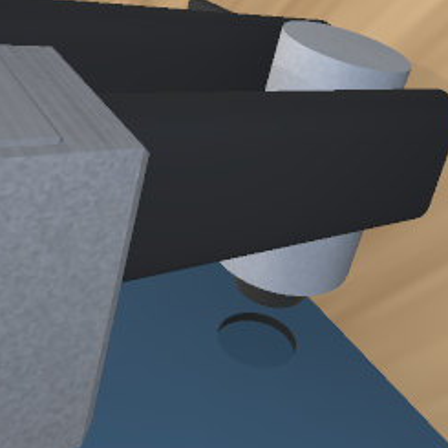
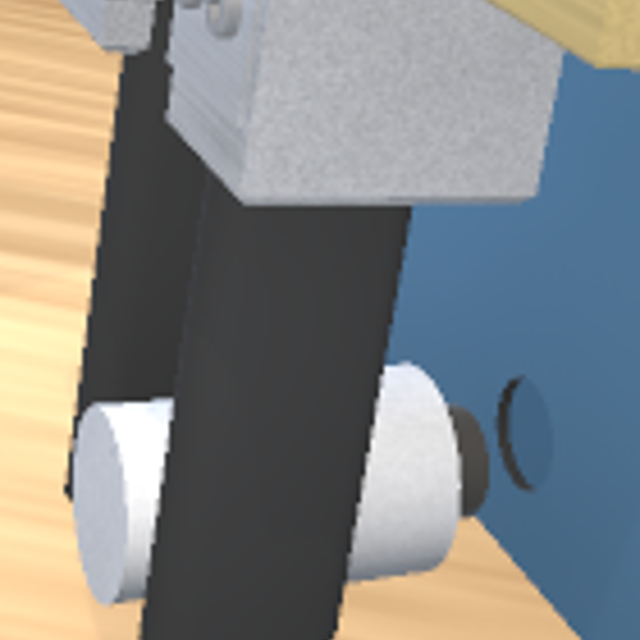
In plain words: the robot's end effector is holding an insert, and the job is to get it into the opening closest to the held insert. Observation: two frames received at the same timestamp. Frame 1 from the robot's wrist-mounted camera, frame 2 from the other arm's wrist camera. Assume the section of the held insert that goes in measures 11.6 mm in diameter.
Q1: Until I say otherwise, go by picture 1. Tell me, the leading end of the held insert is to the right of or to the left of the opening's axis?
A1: Left

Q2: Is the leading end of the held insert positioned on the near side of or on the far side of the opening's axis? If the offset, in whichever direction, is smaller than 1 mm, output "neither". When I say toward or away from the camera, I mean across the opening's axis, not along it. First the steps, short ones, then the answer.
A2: Picture 1: leading end at (270, 284), opening at (257, 338)
Picture 2: leading end at (464, 460), opening at (524, 434)
Let g be the gap along the axis, d the offset away from picture 1's camera, and s the offset to the right in picture 1
s ≈ -0.6 mm
In picture 1 it looks 7.8 mm out along the axis: 0.79 g + 0.61 d = 7.8
In picture 2 it looks 2.0 mm across the axis (down is positive): 0.97 d + 0.24 s = 2.0
Solving: g = 8.2 mm, d = 2.2 mm
=> Far side

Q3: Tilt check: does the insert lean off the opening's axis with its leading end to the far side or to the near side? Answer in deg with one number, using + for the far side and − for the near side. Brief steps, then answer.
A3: If it were straight, the insert would be seen about 56° from end-on
It's seen about 56° from end-on
Its tail end leans 56 - 56 = 0°
=> 0
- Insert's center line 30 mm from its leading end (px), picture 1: (328, 104)
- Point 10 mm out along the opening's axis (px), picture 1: (275, 283)
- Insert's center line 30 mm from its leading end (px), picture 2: (189, 493)
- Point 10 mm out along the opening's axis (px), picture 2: (441, 443)
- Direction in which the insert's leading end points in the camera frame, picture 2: [0.88, 0.01, 0.47]
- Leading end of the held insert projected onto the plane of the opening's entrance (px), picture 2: (531, 452)
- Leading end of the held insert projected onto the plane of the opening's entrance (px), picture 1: (256, 328)
